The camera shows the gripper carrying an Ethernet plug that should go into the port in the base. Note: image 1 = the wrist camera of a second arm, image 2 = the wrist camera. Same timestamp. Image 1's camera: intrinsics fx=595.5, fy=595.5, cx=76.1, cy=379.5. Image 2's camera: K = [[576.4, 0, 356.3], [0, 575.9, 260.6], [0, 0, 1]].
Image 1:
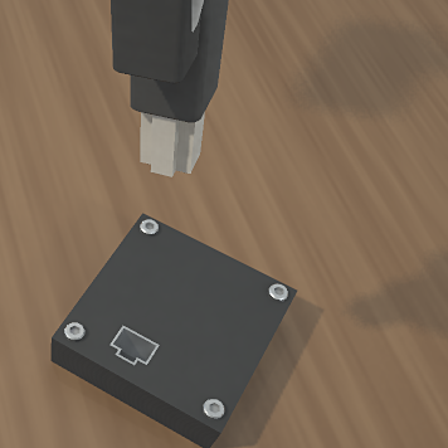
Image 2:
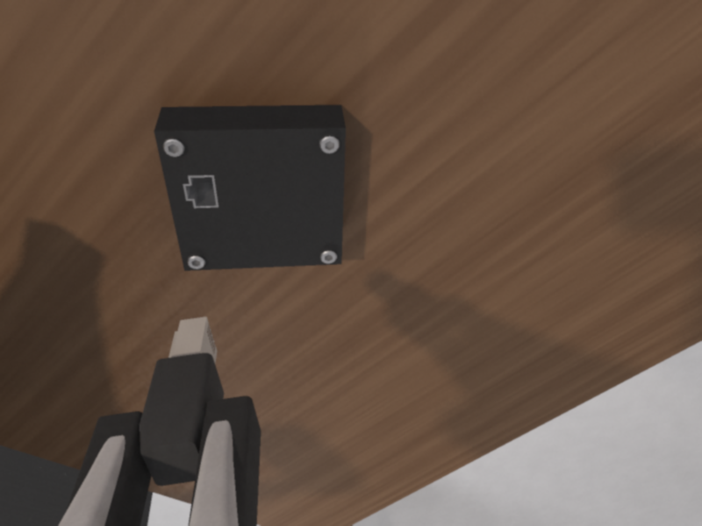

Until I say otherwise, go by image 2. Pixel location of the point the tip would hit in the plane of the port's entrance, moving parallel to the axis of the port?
[219, 178]
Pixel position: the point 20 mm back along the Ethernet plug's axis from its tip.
[188, 392]
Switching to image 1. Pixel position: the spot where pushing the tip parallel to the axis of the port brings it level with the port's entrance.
[129, 323]
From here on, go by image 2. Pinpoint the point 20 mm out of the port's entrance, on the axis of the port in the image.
[198, 227]
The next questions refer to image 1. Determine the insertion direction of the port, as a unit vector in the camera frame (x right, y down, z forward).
[-0.05, 0.43, 0.90]
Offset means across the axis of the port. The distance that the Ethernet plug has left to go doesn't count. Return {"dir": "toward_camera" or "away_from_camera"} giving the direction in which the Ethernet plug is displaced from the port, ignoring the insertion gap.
{"dir": "away_from_camera"}
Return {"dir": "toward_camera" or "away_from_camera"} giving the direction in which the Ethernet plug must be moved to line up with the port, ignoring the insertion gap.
{"dir": "toward_camera"}
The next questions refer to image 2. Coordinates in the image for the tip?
[199, 335]
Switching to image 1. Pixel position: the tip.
[170, 159]
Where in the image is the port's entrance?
[134, 345]
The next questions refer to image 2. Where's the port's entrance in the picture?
[203, 191]
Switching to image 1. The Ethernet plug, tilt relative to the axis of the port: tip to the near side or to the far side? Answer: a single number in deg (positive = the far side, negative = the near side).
-2
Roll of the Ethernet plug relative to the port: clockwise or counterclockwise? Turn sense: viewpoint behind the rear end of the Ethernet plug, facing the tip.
Counterclockwise
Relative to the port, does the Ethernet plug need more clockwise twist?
Yes.
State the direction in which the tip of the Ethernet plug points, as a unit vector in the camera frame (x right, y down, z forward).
[0.09, 0.49, 0.87]
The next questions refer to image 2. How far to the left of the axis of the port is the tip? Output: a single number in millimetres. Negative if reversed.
-5
